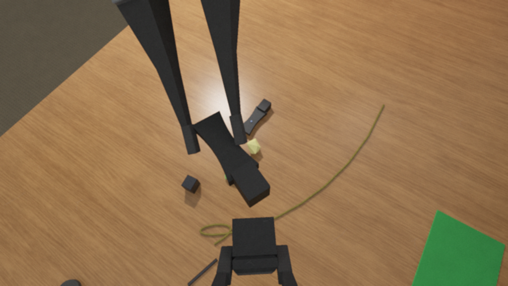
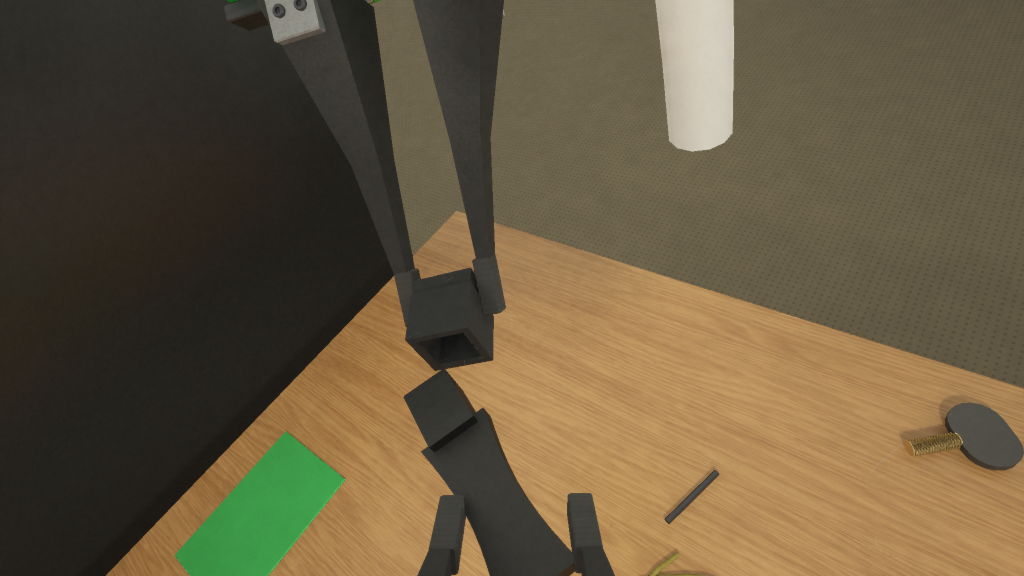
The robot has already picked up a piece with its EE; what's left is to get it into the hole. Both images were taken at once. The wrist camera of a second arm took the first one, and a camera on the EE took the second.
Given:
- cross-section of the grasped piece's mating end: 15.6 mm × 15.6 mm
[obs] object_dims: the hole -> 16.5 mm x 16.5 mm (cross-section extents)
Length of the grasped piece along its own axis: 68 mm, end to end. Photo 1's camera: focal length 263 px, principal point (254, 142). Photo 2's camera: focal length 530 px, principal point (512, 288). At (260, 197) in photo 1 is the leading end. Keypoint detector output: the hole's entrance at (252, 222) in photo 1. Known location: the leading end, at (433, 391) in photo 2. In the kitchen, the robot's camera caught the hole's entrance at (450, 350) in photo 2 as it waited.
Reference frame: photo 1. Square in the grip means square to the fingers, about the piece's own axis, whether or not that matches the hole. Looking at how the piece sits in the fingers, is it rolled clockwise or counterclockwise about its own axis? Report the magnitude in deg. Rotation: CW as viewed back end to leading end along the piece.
17.7° counterclockwise
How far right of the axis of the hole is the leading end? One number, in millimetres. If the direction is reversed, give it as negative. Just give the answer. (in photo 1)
5.2
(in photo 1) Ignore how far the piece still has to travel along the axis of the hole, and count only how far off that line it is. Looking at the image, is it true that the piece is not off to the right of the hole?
No
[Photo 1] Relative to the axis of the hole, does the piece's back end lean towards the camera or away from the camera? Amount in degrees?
0.0°
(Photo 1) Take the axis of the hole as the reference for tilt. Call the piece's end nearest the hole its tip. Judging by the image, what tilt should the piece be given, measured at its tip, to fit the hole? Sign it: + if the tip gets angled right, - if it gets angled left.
-30.6°
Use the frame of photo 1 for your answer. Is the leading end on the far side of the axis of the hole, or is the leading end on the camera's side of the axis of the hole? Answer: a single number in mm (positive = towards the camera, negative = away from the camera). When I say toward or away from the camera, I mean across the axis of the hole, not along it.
-0.3
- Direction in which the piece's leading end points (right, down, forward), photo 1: [0.55, 0.72, -0.42]
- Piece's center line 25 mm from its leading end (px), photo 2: (466, 451)
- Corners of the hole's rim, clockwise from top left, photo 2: (417, 343), (462, 334), (481, 357), (439, 365)
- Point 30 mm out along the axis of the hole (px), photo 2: (444, 435)
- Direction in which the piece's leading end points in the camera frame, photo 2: [-0.49, -0.59, 0.64]
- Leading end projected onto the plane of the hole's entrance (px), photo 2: (436, 353)
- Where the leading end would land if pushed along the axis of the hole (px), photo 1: (261, 222)
